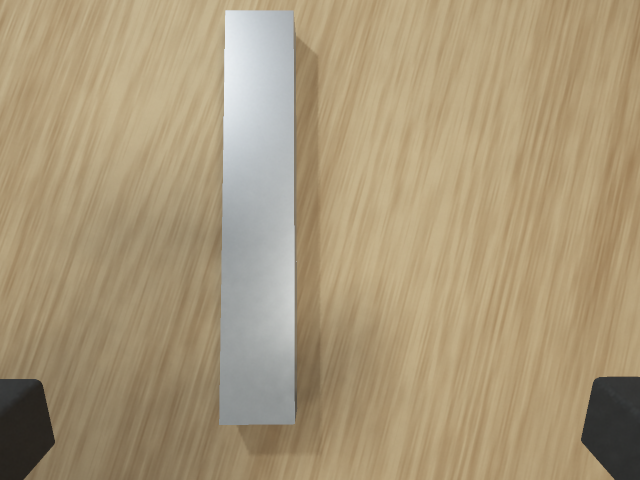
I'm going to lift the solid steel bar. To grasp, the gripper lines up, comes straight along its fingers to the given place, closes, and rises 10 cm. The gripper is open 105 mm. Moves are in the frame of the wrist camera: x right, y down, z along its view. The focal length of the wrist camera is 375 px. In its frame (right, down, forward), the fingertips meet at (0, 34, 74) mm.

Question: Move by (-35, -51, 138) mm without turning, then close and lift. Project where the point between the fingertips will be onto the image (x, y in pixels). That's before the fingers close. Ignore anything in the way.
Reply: (257, 208)

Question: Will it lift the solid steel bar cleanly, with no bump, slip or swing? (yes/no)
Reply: yes

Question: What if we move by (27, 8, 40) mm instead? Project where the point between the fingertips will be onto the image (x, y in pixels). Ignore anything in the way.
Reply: (409, 377)

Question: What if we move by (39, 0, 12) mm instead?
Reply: (489, 387)

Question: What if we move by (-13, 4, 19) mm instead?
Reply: (266, 392)

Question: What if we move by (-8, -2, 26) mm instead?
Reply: (287, 357)
